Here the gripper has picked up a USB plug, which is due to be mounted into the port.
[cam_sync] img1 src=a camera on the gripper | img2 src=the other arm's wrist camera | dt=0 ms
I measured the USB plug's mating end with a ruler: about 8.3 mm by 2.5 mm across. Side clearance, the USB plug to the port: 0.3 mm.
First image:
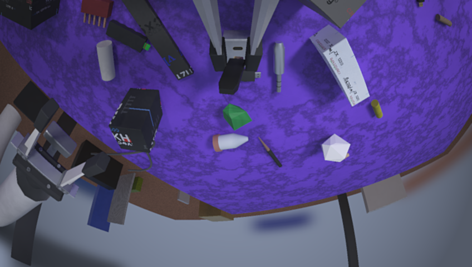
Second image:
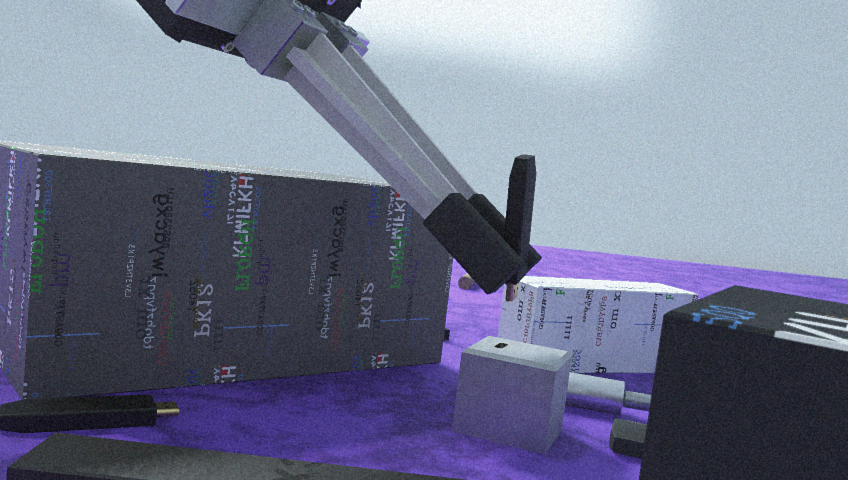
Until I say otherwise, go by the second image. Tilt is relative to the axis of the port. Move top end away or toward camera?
away
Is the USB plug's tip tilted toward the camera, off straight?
No.
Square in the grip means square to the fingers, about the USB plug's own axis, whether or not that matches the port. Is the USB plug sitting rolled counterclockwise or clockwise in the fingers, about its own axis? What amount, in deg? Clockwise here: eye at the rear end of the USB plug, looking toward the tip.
0 degrees
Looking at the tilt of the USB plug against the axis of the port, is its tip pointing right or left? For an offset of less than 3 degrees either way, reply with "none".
none
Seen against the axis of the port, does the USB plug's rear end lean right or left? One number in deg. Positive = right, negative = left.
-2
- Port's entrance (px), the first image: (237, 48)
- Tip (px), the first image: (238, 57)
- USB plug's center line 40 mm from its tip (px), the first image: (228, 84)
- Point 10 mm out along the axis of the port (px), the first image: (237, 53)
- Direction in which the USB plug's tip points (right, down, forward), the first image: [0.18, -0.78, 0.60]
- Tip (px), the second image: (511, 298)
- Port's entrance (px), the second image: (501, 345)
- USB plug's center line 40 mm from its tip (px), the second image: (522, 181)
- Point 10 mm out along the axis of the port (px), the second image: (504, 316)
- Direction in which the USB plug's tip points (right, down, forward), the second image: [-0.06, 0.96, 0.27]
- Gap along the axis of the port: 1.64 cm
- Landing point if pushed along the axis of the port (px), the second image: (505, 346)
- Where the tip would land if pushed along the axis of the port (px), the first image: (238, 49)
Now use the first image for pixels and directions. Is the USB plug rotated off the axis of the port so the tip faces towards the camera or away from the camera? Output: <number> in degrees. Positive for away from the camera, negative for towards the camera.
0
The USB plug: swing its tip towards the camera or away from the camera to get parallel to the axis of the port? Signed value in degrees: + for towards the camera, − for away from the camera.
0
